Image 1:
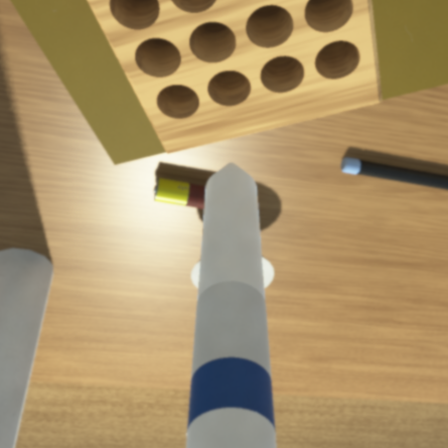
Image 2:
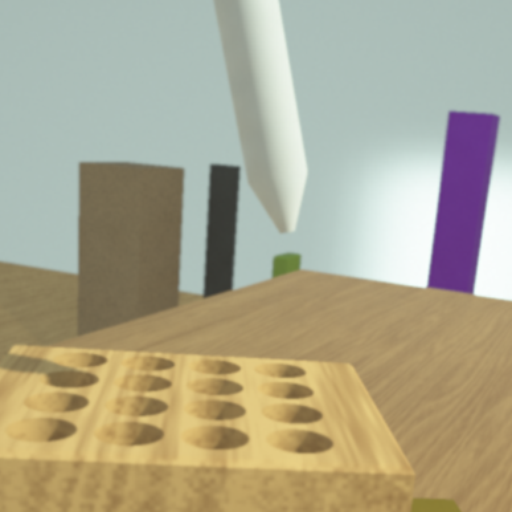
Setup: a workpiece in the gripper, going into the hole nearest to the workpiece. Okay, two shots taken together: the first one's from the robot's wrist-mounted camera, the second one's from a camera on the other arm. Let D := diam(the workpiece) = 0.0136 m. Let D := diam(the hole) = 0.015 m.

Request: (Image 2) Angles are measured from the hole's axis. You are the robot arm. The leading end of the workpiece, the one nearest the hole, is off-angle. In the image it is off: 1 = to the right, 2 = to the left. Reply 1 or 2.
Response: 1

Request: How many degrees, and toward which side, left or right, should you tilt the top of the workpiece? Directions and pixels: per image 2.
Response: 15 degrees, right

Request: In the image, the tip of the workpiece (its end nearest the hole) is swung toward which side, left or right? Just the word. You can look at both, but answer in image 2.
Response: right

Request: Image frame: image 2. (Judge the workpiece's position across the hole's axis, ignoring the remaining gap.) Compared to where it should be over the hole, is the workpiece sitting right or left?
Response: left

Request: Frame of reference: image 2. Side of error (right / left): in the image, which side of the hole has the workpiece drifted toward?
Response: Left
